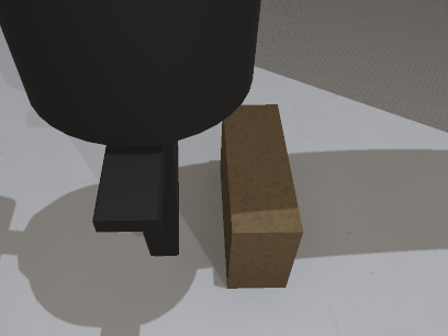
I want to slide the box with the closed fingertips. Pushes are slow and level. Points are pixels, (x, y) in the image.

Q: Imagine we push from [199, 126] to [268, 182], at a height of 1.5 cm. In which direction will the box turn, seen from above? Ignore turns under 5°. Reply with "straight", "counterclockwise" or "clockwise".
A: clockwise
